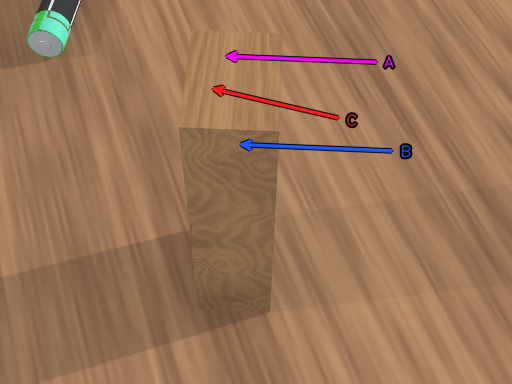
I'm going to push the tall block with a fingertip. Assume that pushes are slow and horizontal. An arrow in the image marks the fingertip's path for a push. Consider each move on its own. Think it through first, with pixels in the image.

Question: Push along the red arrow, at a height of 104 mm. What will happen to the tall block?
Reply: Center of mass: [235, 187]
Path: [337, 117] to [214, 89]
The push is 104 mm up, and the edge of the base is 16 mm past the center of mass.
Tipping takes table friction over about 0.2, and most tables have more.
Answer: It starts to tip over.

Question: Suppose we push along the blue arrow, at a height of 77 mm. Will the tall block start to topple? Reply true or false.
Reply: Center of mass: [235, 187]
Path: [391, 150] to [242, 144]
The push is 77 mm up, and the edge of the base is 14 mm past the center of mass.
Tipping takes table friction over about 0.2, and most tables have more.
Answer: true
